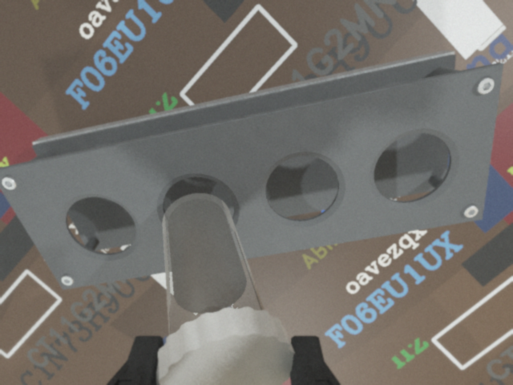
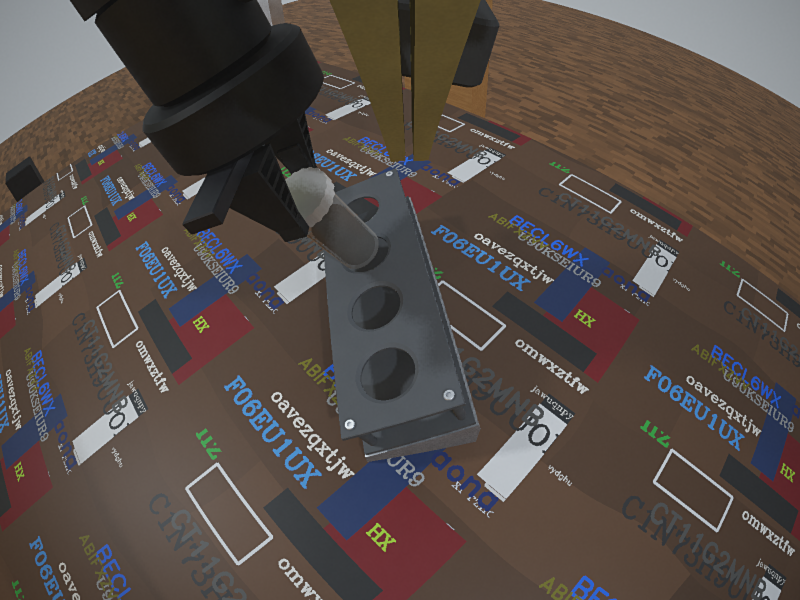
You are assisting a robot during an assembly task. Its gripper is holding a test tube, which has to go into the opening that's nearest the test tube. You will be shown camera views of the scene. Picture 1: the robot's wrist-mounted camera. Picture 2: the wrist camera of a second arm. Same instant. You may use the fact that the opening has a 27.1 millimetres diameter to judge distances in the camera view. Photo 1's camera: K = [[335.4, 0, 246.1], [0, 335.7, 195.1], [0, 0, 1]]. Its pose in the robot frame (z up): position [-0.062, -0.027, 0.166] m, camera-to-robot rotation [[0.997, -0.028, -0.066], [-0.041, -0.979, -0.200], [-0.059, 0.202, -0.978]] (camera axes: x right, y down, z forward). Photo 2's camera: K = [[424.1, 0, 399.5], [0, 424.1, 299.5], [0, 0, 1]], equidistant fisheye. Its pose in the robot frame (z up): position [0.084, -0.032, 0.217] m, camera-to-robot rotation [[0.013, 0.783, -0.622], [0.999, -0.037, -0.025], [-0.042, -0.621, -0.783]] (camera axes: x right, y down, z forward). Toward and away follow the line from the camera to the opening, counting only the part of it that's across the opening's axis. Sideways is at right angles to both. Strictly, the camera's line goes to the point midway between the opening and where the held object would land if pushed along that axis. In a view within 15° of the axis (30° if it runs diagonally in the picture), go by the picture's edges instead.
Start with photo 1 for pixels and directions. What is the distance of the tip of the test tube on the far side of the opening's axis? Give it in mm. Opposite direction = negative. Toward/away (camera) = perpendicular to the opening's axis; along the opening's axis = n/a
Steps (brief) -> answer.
Photo 1: leading end at [197, 220], opening at [198, 211]
Photo 2: leading end at [359, 249], opening at [365, 252]
Let g be the gap along the axis, d the offset away from photo 1's camera, and s the offset to the right in photo 1
s ≈ 0.4 mm
In photo 1 it looks 3.6 mm out along the axis: 0.52 g + 0.85 d = 3.6
In photo 2 it looks 3.1 mm out along the axis: 0.74 g + 0.46 d - 0.5 s = 3.1
Solving: g = 2.9 mm, d = 2.4 mm
So: +2.4

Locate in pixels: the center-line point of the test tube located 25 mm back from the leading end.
[206, 267]

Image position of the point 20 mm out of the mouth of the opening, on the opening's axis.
[190, 242]

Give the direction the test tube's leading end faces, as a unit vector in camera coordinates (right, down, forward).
[-0.24, -0.52, 0.82]

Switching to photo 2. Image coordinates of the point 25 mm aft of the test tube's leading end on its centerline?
[337, 229]

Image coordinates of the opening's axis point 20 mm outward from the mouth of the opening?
[351, 228]

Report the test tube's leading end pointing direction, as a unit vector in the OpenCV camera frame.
[0.39, 0.32, 0.86]

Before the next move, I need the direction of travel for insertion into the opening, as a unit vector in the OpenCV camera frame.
[0.32, 0.55, 0.77]

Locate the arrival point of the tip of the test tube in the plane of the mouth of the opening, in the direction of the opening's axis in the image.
[361, 252]

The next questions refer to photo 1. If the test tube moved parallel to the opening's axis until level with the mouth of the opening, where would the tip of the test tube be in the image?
[198, 216]
